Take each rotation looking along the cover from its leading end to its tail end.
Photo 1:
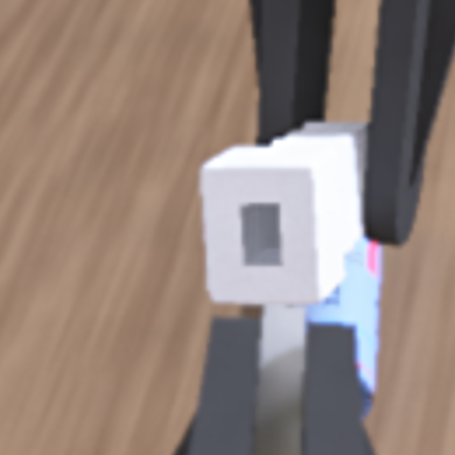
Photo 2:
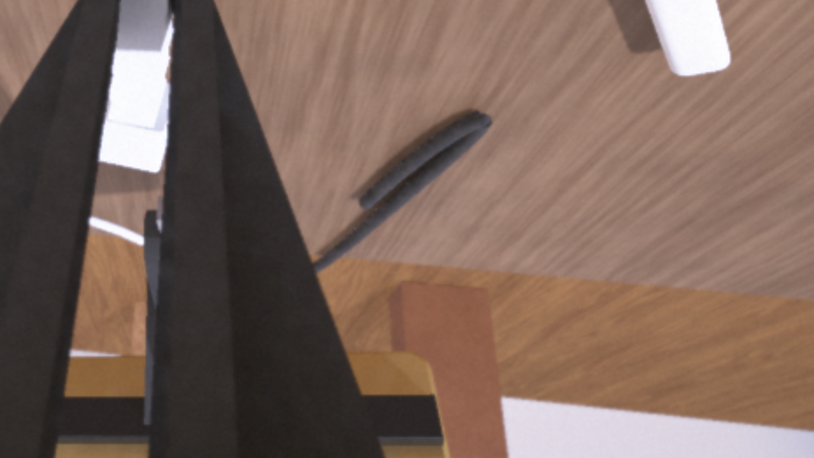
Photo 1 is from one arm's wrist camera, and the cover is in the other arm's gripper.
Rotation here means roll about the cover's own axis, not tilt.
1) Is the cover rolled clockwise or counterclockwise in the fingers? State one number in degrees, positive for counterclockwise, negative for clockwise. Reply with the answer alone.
+8
